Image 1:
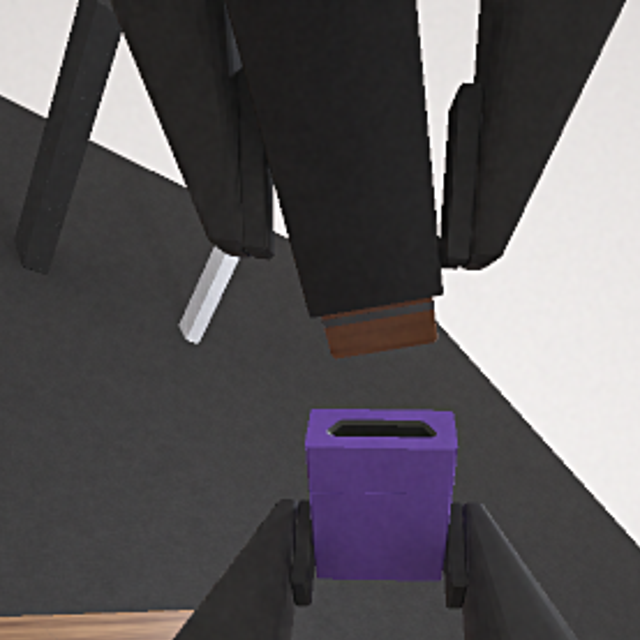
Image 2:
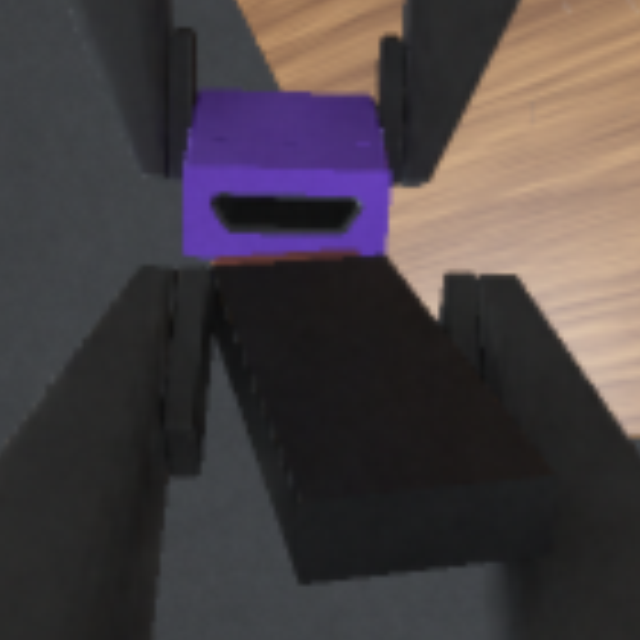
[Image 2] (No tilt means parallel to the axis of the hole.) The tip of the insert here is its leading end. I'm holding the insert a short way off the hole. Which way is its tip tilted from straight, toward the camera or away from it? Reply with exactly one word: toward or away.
away

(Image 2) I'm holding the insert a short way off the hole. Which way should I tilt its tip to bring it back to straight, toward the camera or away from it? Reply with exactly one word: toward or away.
toward

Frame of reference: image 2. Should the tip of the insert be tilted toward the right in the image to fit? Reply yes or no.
yes

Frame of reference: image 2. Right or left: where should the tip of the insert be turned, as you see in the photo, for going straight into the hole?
right

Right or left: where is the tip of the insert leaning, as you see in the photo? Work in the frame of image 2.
left
